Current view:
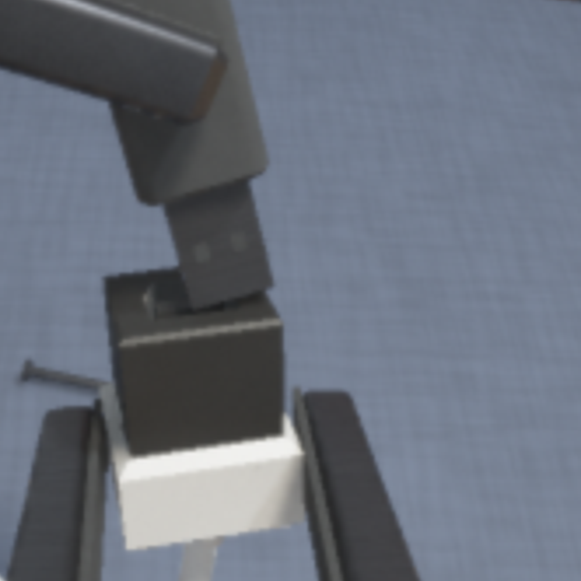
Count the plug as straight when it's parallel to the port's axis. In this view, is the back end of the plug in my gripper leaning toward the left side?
Yes
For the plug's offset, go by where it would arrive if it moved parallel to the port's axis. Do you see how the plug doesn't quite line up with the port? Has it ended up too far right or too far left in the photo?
It's ended up too far right.
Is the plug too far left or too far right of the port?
right
